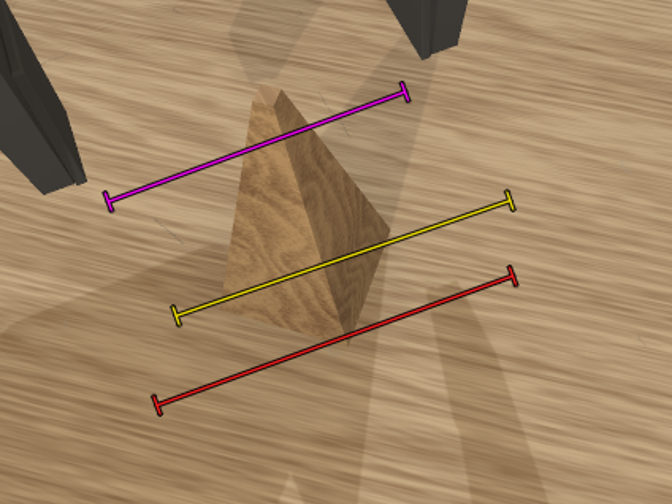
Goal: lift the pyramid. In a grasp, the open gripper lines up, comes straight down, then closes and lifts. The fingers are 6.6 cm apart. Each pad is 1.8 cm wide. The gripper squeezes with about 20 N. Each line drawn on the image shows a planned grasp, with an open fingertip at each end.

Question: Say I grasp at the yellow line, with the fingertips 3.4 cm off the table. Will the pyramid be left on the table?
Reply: Yes
